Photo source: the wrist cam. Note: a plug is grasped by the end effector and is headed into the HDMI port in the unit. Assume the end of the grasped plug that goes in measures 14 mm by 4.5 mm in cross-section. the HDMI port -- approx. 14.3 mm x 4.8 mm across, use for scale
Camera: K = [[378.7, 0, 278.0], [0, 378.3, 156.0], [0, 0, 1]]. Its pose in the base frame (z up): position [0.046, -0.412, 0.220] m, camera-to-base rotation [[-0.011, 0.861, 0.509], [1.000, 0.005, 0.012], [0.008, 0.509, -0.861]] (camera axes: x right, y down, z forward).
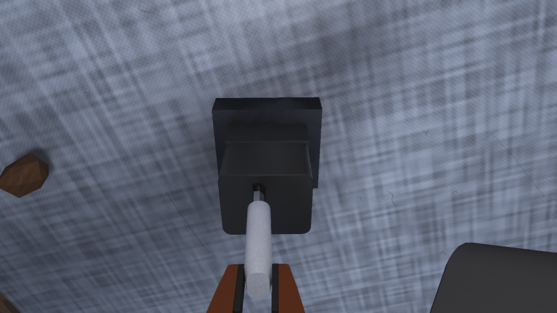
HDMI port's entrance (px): (258, 196)
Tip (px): (259, 203)
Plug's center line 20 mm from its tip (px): (259, 231)
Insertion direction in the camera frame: [-0.01, -0.51, 0.86]
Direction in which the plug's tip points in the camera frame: [-0.04, -0.48, 0.88]
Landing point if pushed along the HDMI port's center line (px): (259, 195)
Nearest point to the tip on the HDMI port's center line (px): (258, 204)
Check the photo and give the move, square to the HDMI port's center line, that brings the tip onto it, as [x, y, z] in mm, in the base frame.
[1.0, -0.5, 0.0]
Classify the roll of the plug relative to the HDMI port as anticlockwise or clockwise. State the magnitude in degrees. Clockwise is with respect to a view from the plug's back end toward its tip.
Anticlockwise, 0.9°
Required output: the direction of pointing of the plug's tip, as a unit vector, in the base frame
[0.03, -0.03, -1.00]
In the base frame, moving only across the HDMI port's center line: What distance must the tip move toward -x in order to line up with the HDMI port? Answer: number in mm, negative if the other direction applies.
-1.0
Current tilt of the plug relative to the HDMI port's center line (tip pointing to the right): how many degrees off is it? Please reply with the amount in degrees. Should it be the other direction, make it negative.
-1.4
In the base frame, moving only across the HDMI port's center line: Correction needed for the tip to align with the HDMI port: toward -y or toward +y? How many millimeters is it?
-y, 0.5 mm
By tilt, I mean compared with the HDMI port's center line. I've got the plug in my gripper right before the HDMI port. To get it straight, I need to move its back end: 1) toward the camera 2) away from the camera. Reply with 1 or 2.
2
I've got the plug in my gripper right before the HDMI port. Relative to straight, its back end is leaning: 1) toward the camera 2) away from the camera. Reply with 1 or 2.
1
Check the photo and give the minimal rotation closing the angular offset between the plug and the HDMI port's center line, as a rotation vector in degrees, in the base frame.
[2, 2, 0]
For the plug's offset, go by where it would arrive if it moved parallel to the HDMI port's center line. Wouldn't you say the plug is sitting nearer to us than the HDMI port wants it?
Yes
